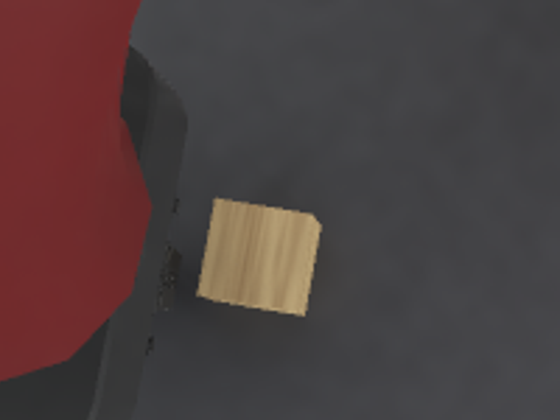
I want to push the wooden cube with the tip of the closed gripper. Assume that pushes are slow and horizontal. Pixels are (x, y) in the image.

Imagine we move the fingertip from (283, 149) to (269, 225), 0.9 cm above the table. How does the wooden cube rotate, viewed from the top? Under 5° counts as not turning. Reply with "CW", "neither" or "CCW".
neither
